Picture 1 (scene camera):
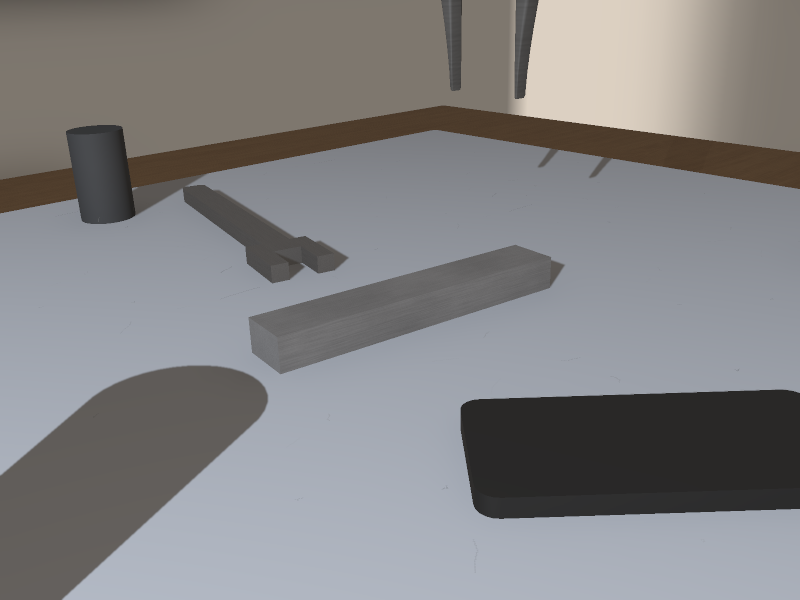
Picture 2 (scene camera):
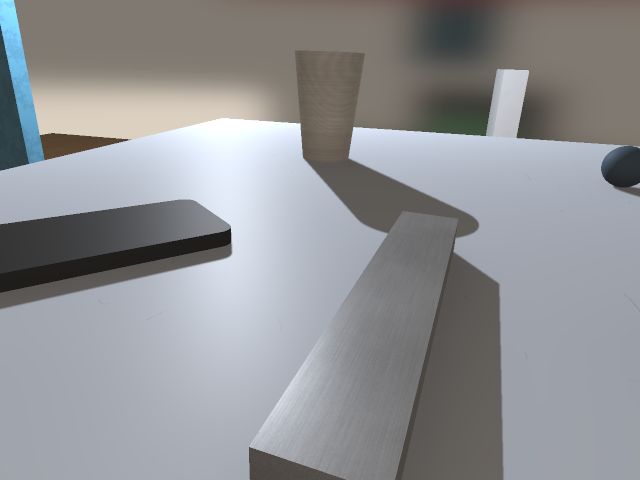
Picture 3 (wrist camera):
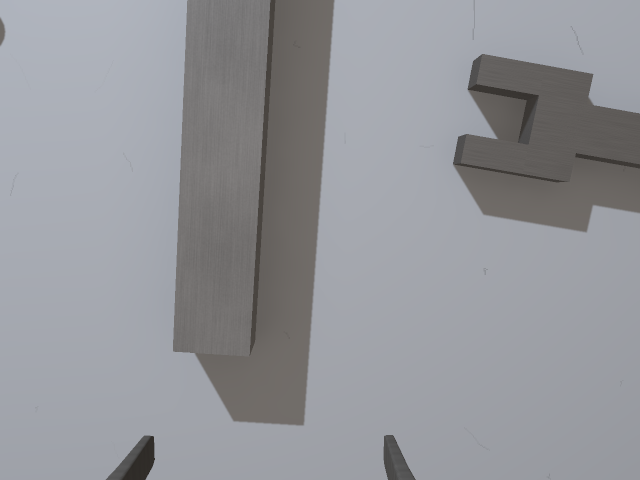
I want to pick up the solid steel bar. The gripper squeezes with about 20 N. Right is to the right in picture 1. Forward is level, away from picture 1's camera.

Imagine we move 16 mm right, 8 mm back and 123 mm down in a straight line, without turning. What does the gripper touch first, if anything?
The solid steel bar
